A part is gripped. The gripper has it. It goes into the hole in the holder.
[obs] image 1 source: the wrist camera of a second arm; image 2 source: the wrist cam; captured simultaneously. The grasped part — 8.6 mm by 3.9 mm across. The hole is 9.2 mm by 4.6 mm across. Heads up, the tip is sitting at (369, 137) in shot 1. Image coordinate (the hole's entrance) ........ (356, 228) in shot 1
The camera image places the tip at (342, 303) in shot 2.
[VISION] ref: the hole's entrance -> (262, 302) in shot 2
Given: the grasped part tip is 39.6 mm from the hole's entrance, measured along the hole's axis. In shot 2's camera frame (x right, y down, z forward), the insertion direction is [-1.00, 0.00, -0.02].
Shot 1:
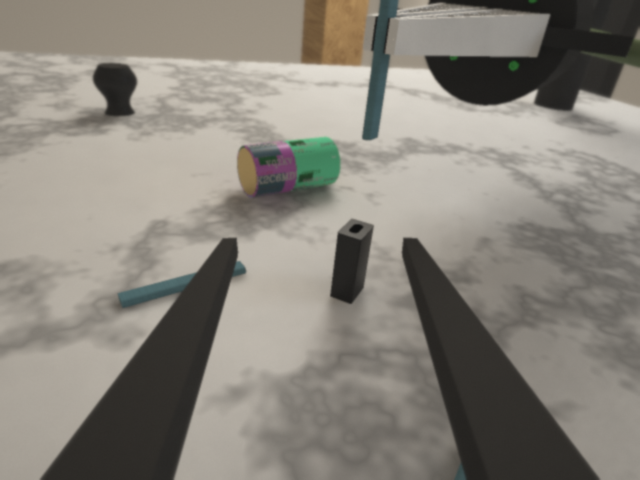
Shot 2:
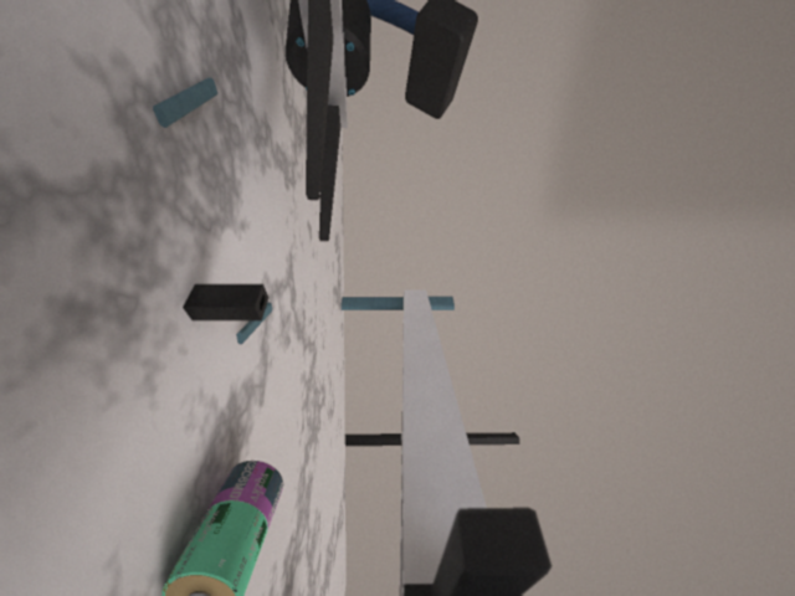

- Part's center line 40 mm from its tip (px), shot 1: (386, 22)
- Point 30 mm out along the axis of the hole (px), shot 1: (365, 162)
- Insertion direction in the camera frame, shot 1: [-0.08, 0.86, 0.50]
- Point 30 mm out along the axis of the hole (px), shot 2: (322, 302)
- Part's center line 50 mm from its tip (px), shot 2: (442, 303)
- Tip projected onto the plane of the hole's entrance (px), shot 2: (261, 303)
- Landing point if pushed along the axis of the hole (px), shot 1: (357, 227)
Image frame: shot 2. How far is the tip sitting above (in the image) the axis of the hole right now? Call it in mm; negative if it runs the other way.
-0.7
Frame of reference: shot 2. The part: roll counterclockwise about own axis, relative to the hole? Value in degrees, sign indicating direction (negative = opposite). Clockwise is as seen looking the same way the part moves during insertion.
-9.3
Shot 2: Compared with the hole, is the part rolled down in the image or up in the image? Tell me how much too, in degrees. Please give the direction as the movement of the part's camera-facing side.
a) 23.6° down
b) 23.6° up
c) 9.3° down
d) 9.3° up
d
